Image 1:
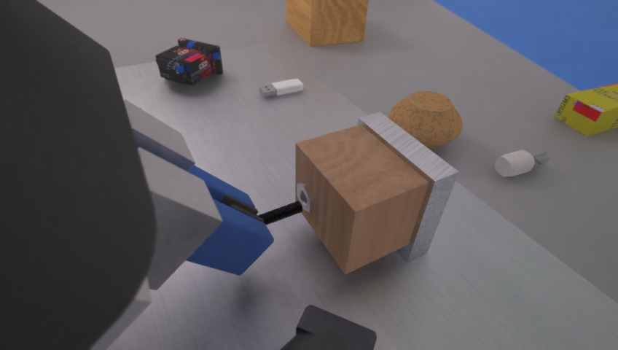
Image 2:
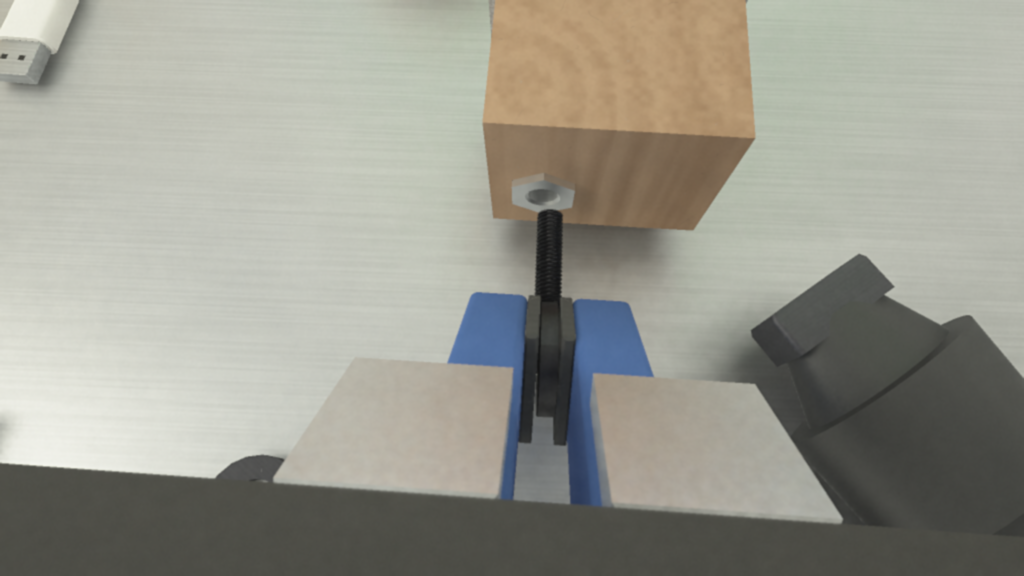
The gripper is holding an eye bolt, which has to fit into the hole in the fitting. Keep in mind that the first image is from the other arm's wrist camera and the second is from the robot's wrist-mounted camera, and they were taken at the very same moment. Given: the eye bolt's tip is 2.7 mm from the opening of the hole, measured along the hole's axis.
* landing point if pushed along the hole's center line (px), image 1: (305, 204)
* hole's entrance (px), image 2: (542, 197)
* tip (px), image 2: (550, 214)
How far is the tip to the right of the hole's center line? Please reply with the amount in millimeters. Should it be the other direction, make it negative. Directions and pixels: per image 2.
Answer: +2
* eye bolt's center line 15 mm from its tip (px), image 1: (272, 216)
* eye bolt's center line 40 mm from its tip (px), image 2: (545, 392)
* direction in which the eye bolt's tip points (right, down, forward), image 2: [0.04, -0.94, 0.35]
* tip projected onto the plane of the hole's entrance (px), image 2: (550, 203)
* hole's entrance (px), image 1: (303, 197)
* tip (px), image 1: (300, 206)
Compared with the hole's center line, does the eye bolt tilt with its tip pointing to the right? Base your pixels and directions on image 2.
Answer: no
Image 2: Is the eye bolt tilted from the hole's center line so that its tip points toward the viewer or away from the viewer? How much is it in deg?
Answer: away, 2 degrees
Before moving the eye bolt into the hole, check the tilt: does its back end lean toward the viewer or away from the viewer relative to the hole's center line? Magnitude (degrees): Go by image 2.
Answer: toward, 2 degrees
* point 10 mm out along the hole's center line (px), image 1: (284, 204)
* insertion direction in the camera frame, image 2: [0.07, -0.94, 0.32]
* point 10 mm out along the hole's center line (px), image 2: (540, 238)
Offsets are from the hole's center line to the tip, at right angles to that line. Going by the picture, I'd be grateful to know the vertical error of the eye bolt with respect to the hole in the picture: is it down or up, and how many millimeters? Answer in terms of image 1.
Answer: Down, 3 mm
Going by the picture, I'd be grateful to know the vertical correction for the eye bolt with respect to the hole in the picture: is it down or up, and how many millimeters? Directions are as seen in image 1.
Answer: Up, 3 mm
